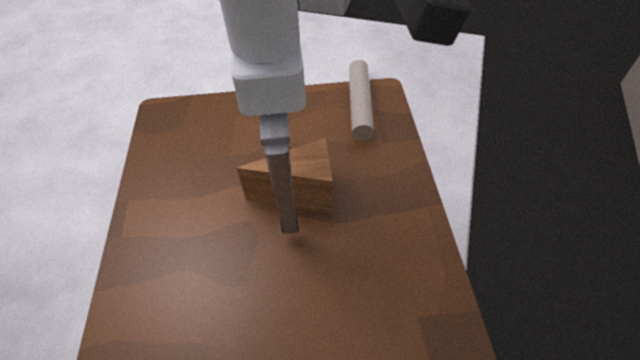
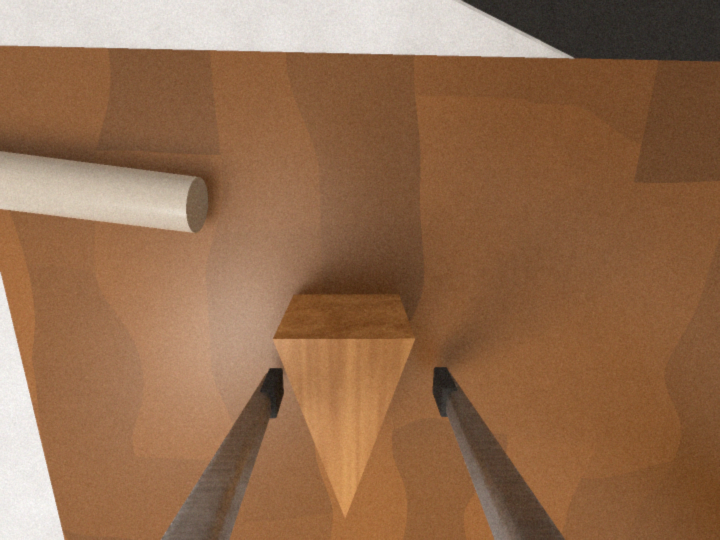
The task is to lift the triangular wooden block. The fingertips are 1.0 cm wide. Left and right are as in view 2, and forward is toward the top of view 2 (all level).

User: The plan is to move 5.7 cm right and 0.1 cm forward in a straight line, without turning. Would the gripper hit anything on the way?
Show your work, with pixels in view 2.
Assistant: Path of the gripper's tip: [358, 380] to [485, 377]
Height above the table: 1.0 cm to 1.0 cm
After 1.5 cm, a finger hits the triangular wooden block at [315, 368].
Answer: Yes
